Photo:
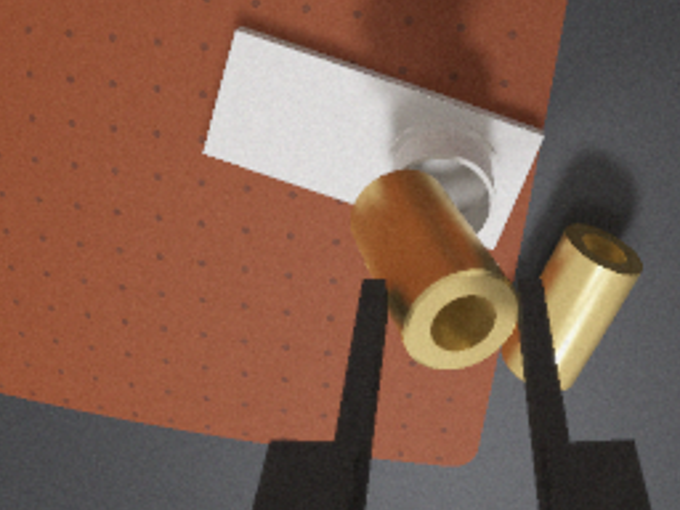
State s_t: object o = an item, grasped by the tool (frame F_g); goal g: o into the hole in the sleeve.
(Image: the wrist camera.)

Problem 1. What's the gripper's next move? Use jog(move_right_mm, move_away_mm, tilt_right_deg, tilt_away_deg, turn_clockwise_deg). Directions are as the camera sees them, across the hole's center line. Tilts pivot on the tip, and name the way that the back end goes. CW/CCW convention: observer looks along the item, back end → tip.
jog(11.6, 1.3, -20, -2, 0)
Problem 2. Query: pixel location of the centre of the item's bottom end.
[399, 215]
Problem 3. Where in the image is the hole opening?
[441, 204]
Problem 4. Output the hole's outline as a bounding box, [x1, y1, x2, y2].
[391, 159, 490, 247]
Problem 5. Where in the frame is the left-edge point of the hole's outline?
[391, 200]
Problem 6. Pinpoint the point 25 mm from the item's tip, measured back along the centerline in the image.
[427, 262]
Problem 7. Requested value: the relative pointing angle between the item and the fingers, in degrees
20.1
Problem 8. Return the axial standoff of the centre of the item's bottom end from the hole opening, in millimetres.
11
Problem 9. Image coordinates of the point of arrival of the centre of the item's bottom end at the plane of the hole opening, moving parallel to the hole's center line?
[402, 197]
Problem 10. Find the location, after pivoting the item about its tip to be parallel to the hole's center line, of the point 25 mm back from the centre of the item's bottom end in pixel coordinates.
[394, 259]
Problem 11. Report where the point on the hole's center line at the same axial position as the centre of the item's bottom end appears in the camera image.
[440, 222]
